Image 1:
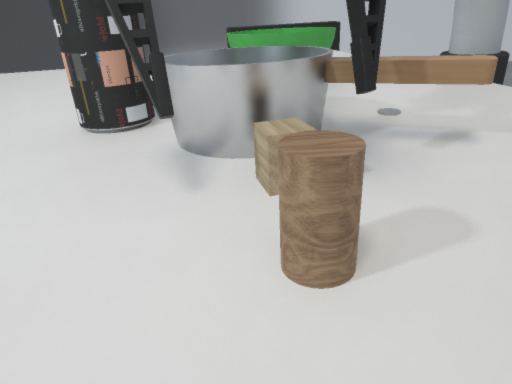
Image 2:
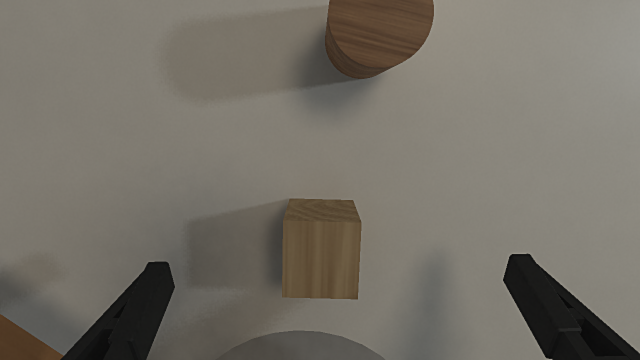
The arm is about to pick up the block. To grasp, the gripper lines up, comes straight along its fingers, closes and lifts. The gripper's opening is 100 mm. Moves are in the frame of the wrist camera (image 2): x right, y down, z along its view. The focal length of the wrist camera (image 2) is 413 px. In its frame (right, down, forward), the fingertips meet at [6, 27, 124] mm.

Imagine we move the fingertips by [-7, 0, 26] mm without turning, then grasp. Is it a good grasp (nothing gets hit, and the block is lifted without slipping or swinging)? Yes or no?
Yes

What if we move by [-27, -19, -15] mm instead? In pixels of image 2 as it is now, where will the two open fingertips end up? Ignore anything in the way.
[51, 214] and [428, 206]

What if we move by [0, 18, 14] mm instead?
[187, 319] and [487, 312]

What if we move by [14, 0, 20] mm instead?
[232, 261] and [519, 255]
